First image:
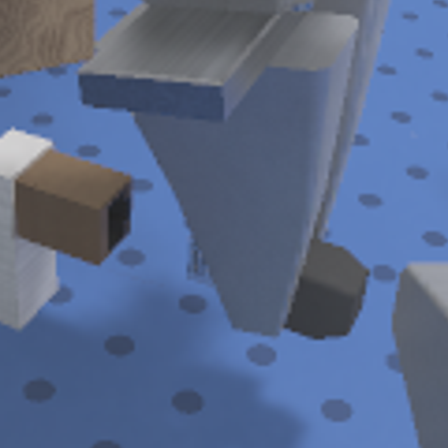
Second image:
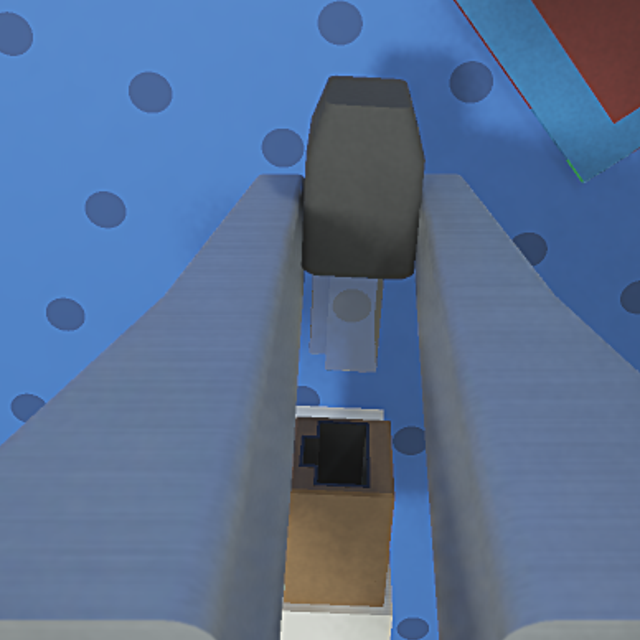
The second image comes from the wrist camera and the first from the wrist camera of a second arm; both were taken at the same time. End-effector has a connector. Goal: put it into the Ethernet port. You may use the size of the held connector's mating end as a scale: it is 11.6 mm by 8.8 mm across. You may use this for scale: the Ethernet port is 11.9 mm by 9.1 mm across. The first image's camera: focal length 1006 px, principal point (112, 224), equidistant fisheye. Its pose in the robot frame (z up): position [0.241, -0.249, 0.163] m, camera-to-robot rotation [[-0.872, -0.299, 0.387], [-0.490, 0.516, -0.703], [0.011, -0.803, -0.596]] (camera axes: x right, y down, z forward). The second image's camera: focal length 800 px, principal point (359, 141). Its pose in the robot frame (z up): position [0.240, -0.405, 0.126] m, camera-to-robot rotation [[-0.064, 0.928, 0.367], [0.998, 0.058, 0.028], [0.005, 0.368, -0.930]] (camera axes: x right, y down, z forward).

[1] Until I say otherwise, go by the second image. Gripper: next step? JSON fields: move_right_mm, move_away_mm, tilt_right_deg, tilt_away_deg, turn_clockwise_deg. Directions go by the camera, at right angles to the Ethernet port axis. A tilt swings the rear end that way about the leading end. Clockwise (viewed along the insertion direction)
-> {"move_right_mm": 0.0, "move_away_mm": 0.0, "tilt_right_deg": 0, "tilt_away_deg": 0, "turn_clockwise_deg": 0}
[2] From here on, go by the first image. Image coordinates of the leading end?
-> (194, 247)
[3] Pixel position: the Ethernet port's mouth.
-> (116, 221)
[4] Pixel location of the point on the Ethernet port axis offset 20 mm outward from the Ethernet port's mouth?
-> (200, 249)
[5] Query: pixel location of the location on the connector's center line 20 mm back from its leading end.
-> (283, 278)
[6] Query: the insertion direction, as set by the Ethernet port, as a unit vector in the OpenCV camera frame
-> [-0.87, -0.30, 0.39]
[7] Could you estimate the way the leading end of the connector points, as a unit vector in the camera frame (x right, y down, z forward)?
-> [-0.87, -0.30, 0.39]
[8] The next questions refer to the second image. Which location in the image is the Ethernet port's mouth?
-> (342, 452)
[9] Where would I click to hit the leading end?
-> (350, 345)
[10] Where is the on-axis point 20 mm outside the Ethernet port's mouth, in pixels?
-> (350, 336)
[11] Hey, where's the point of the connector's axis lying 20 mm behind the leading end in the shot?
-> (359, 213)
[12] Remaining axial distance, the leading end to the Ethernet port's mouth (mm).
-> 18.6 mm
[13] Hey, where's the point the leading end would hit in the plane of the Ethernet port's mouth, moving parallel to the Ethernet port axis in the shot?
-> (342, 452)
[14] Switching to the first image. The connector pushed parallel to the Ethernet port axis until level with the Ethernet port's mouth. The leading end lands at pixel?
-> (116, 221)
